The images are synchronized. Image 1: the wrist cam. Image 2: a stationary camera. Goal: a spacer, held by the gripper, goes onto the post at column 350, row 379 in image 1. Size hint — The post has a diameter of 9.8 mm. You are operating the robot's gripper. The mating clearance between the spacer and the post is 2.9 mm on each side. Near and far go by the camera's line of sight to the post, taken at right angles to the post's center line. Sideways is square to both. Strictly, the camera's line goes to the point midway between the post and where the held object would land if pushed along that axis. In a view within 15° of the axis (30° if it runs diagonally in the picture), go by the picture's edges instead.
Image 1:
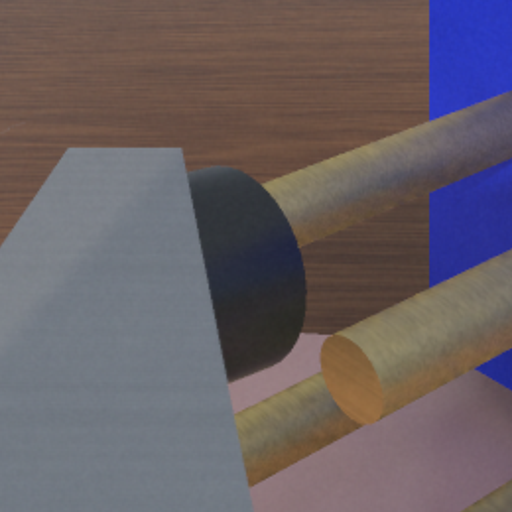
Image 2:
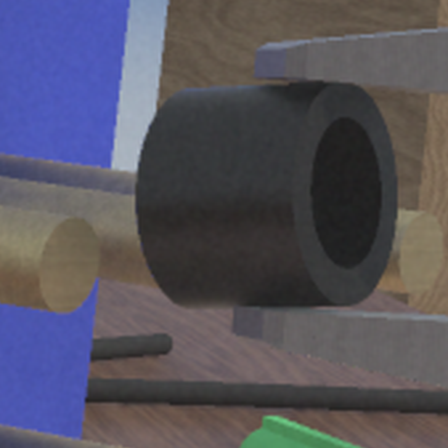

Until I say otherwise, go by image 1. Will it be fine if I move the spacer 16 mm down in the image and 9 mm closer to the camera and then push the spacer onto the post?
Not yet. Swing the spacer's tail end 3.4° down in the image and 9.1° farther from the camera, pivoting on its leading end. Then make that move, and slide it straight on.
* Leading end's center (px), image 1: (235, 266)
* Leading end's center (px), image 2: (191, 198)
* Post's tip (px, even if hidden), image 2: (259, 259)
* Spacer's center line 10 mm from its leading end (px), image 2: (273, 195)
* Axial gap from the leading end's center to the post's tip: 2 mm
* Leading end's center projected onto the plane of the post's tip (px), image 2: (176, 196)
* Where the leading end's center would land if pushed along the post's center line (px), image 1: (249, 260)

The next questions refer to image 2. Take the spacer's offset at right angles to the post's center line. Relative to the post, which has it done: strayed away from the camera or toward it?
toward
